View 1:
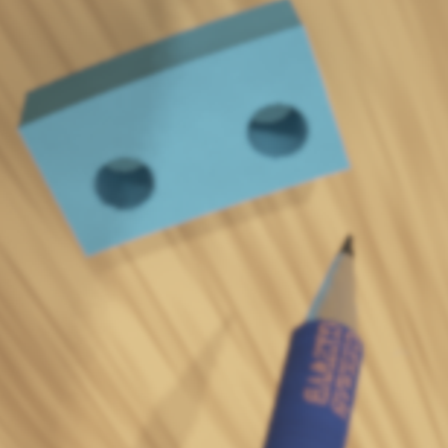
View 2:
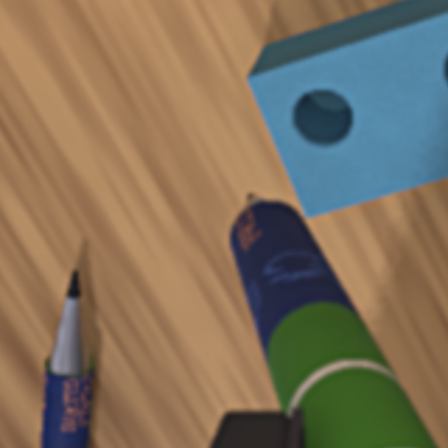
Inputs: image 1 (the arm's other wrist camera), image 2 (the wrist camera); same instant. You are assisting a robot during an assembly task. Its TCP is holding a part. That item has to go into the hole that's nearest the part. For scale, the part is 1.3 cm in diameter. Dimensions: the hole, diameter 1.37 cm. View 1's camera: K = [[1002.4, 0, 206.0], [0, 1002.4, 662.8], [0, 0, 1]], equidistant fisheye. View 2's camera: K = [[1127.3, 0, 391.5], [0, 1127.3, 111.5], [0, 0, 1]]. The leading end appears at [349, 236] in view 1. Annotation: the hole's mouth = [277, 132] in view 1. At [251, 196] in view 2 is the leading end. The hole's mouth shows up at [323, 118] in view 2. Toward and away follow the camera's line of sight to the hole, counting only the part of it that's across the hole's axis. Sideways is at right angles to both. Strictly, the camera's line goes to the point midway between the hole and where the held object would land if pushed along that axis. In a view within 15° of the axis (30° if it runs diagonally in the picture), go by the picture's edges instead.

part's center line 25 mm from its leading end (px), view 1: [329, 329]
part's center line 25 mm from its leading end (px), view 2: [266, 231]
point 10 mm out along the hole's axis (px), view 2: [317, 135]
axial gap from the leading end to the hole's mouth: 45 mm
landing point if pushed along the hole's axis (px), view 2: [287, 108]
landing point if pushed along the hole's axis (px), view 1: [313, 140]

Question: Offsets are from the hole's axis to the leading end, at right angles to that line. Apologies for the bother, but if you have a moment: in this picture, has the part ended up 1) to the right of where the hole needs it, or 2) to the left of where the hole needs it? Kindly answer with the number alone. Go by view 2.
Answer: 2

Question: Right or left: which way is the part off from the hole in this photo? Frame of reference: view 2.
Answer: It's off to the left.

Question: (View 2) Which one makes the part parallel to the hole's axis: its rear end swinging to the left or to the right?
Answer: left

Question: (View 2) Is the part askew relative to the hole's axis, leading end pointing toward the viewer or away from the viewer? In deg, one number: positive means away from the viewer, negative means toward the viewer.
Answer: 18

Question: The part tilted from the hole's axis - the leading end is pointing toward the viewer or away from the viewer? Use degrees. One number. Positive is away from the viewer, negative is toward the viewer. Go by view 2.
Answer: 18
